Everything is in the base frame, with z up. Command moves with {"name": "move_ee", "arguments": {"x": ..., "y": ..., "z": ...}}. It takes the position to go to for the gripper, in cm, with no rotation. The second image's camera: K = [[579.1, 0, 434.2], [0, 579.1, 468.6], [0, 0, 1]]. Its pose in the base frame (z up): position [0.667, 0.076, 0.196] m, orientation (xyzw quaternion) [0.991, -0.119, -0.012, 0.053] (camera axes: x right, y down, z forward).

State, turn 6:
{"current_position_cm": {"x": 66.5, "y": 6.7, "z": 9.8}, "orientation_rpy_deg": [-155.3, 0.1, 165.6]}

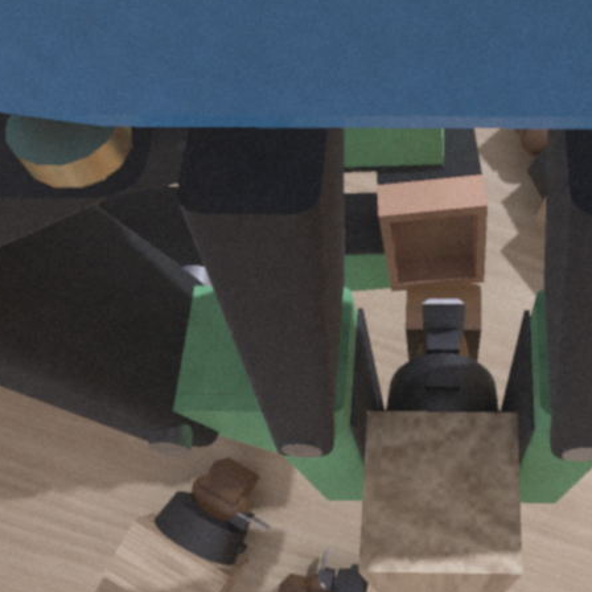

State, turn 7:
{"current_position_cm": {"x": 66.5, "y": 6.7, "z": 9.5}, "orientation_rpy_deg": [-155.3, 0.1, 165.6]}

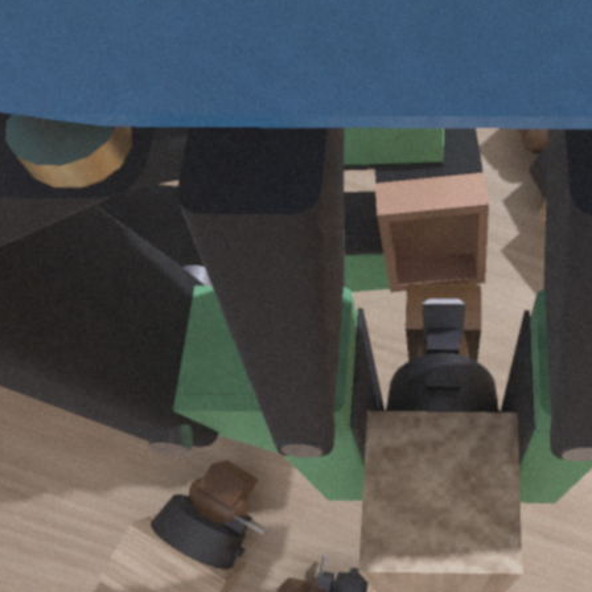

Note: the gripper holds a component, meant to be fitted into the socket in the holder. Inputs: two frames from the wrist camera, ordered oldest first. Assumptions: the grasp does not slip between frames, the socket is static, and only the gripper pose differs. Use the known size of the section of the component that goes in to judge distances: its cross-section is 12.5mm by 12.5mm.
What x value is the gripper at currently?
66.5 cm
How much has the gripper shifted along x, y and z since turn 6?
{"x": 0.0, "y": 0.0, "z": -0.3}
